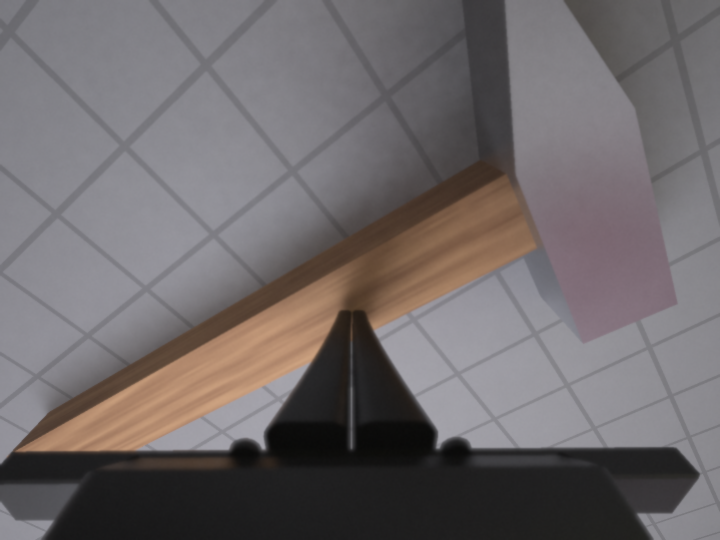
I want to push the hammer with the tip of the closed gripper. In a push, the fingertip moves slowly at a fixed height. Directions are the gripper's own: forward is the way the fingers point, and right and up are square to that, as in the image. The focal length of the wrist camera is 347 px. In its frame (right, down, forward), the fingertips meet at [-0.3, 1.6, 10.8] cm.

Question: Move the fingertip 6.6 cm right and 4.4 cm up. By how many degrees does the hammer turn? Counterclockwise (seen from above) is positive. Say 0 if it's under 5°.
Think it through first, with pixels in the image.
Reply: The push goes from [351, 320] to [607, 182].
In the image, it goes mostly right.
The center of mass is at [515, 214]. Projected to the push's height, it's at [529, 225].
The push's line passes through the center of mass.
Pushing right, through the center of mass, slides it with almost no turn.
Answer: 0

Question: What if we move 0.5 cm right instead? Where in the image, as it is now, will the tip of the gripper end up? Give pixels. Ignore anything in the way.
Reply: [366, 320]

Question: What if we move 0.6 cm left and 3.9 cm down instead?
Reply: [333, 408]
